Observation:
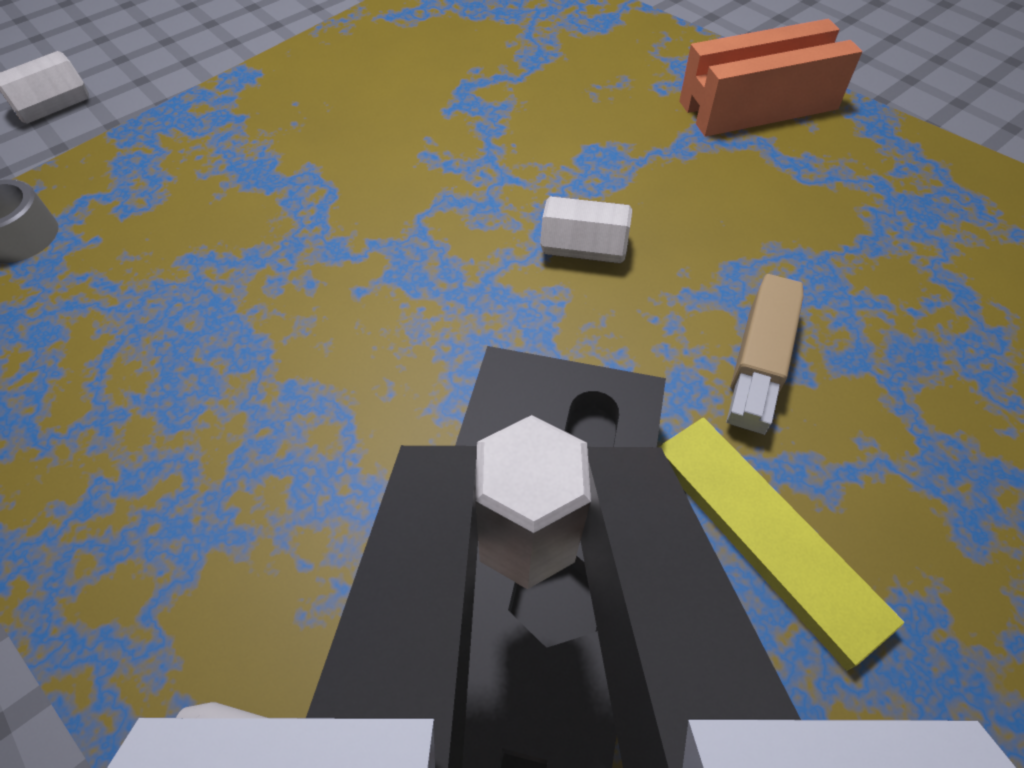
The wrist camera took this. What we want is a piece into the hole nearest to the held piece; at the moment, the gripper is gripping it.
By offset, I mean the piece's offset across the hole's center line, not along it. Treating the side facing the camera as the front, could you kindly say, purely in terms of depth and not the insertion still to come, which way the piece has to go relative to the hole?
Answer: Toward the front
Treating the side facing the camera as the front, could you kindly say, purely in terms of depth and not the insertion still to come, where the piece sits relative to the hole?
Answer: Behind it
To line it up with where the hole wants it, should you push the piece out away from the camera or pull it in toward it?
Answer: Pull in
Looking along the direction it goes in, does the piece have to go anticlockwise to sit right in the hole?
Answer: No
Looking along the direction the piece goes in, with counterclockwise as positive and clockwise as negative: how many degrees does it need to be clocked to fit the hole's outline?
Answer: -13°
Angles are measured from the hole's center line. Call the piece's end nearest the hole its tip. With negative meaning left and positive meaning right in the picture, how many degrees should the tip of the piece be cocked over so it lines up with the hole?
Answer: 2°
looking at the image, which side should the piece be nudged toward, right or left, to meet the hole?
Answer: right
